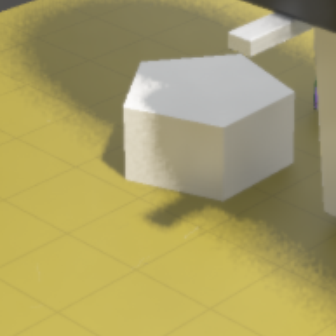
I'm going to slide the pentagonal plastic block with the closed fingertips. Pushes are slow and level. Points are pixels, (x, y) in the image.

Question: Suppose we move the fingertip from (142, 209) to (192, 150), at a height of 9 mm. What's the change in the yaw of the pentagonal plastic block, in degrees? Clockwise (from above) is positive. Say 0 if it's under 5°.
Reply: 0
